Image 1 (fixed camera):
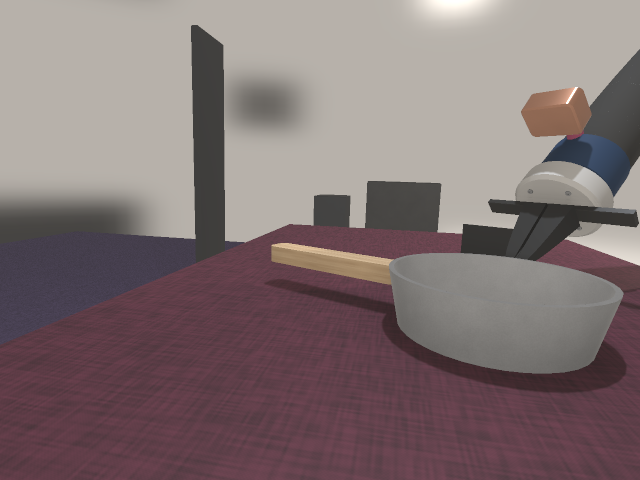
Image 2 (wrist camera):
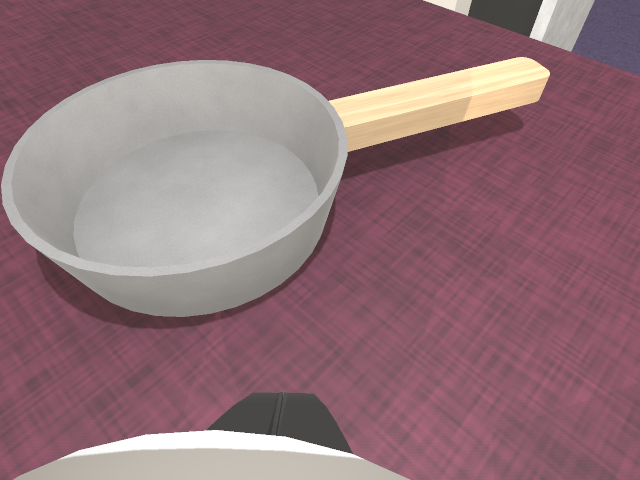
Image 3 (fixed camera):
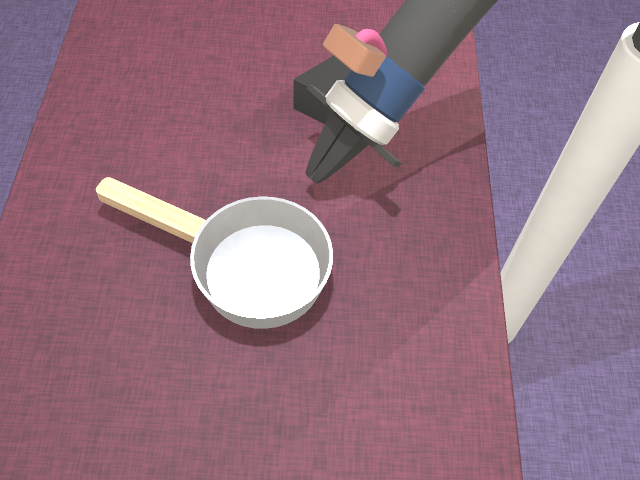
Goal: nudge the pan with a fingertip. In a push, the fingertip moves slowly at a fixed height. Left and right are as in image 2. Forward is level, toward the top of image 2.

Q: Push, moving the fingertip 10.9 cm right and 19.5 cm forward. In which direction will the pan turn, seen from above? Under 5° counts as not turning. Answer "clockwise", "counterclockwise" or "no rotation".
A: counterclockwise

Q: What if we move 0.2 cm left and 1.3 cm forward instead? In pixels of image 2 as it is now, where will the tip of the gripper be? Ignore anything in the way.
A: [277, 358]
